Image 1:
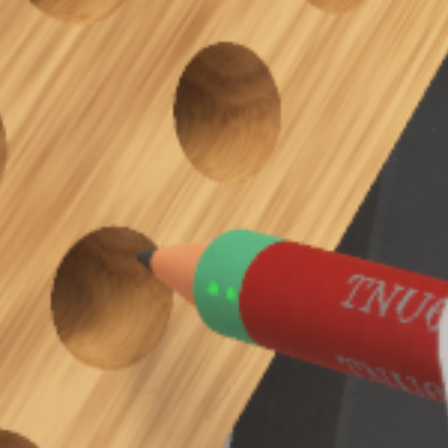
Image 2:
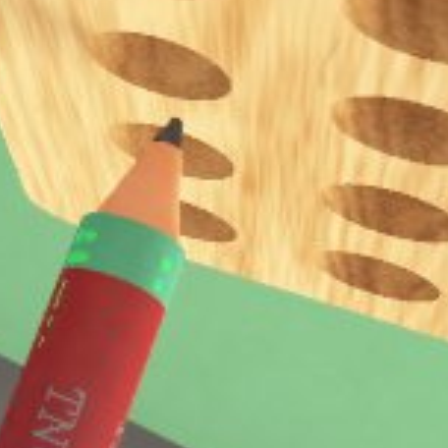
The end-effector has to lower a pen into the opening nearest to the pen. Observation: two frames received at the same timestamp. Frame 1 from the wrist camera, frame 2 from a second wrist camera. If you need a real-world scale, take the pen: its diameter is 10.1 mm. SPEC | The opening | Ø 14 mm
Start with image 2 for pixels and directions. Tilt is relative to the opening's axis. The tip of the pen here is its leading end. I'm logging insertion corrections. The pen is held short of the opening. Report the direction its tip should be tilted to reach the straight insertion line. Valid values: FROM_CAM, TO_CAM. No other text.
TO_CAM
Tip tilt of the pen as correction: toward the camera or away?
As correction, the tip should be tilted 3° toward the camera.
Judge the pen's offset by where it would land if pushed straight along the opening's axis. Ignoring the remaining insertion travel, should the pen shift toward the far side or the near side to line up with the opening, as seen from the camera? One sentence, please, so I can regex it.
It should shift toward the near side.
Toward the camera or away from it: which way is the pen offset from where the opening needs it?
Away
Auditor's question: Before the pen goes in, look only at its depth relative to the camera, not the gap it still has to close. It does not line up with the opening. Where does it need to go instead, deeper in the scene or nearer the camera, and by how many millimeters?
Nearer the camera, 3.3 mm
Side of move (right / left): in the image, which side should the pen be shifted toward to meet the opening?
Left
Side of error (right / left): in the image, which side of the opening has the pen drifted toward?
Right
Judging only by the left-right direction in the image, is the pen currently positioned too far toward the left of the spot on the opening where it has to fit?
No
